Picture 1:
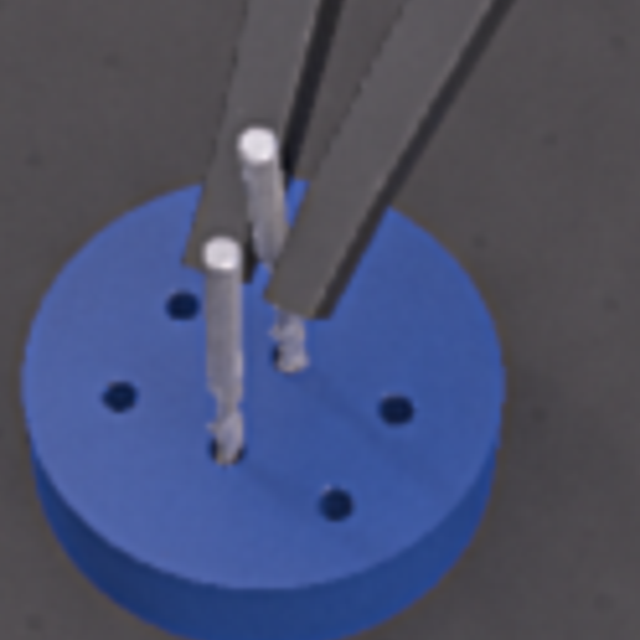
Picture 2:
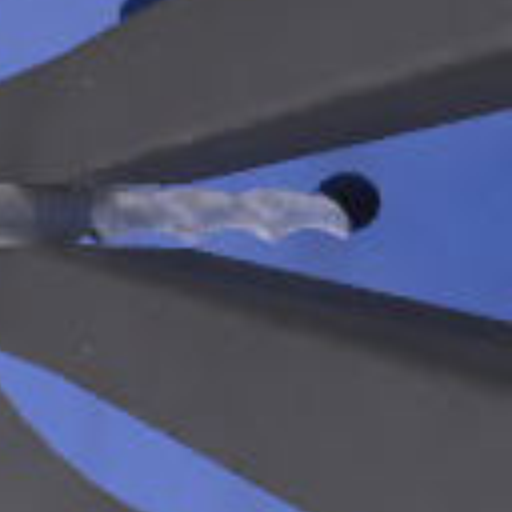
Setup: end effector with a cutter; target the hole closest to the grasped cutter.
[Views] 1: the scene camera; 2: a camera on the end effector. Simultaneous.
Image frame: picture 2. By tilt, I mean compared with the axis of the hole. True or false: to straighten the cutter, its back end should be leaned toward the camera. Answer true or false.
true
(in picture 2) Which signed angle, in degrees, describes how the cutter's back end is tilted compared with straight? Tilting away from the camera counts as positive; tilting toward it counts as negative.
+8°
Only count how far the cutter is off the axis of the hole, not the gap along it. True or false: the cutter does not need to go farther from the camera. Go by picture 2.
True
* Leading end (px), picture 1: (292, 364)
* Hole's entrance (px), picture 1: (288, 356)
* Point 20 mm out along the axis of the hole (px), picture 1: (288, 290)
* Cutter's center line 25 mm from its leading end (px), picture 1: (281, 298)
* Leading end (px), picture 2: (331, 215)
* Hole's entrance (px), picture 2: (345, 202)
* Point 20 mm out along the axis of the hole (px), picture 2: (261, 201)
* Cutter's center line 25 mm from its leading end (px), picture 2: (181, 215)
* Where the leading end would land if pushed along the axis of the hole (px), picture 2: (333, 215)
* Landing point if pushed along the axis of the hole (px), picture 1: (292, 365)
